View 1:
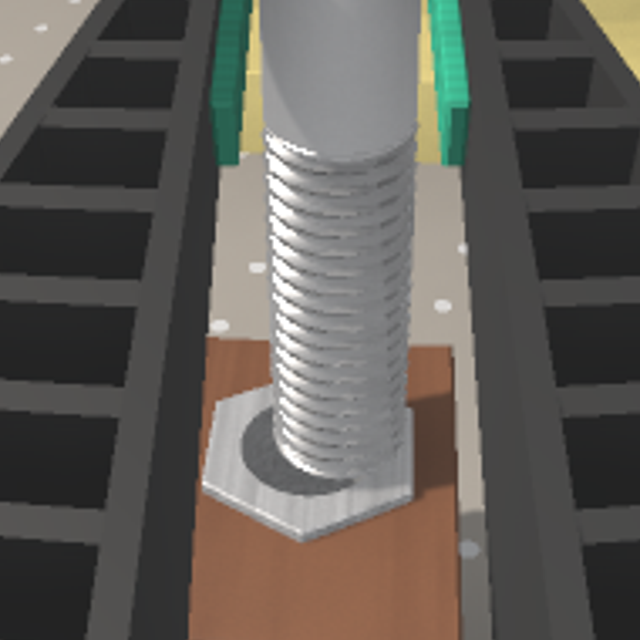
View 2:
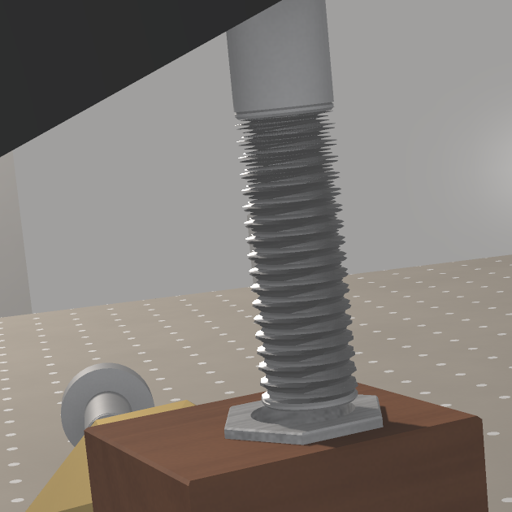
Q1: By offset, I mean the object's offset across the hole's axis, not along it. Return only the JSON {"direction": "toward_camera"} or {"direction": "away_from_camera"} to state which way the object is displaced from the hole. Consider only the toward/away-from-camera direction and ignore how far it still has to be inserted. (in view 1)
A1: {"direction": "toward_camera"}
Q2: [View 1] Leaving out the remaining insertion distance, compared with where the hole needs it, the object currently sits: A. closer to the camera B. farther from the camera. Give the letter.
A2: A
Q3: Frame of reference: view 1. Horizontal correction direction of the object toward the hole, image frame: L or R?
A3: L
